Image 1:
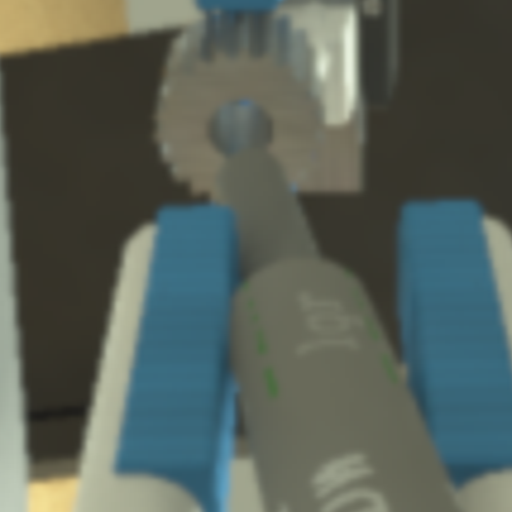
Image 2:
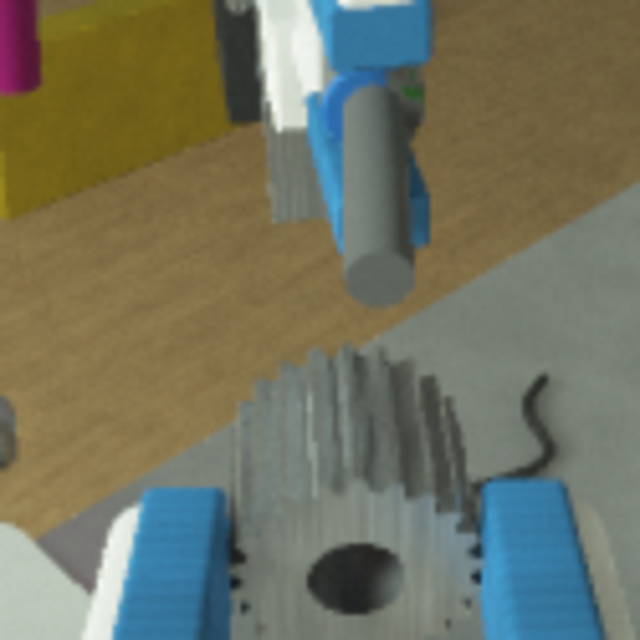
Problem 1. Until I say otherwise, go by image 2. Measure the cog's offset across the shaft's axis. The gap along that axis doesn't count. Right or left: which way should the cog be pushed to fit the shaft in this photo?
It should be pushed to the right.
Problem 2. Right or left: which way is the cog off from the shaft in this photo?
It's off to the left.
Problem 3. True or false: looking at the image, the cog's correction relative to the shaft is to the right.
True
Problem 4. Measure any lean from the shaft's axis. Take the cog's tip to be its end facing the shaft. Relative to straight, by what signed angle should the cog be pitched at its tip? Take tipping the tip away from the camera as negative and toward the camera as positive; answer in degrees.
+8°
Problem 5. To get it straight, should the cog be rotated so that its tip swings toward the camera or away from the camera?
Toward the camera
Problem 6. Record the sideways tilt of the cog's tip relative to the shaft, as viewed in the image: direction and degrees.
Left, 3°
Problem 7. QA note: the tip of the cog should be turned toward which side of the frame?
Right
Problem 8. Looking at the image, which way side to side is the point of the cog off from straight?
Left
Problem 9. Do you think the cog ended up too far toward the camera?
Yes
